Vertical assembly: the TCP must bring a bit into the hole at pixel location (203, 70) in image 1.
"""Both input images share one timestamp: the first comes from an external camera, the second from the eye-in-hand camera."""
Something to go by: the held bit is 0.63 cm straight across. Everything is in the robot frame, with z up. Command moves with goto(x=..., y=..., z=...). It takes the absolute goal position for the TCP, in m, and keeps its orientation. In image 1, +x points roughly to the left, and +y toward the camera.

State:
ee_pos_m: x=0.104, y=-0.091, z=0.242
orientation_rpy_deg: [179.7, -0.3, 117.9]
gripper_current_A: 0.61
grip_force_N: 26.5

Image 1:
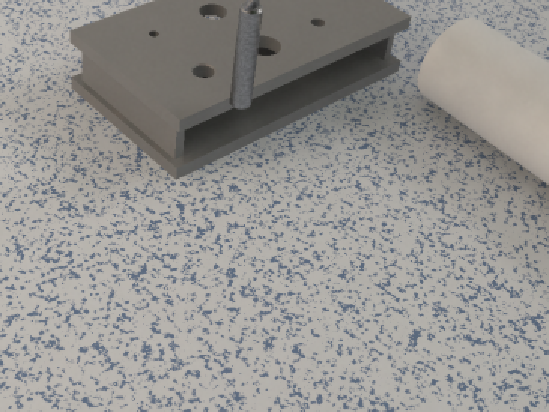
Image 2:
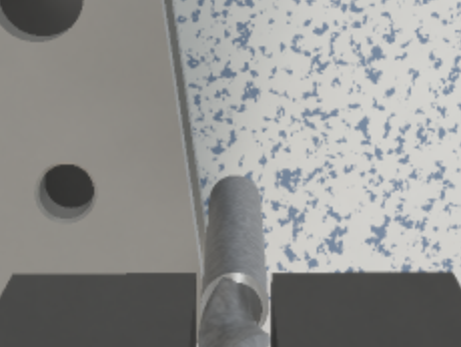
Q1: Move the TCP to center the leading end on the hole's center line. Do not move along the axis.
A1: goto(x=0.113, y=-0.110, z=0.242)
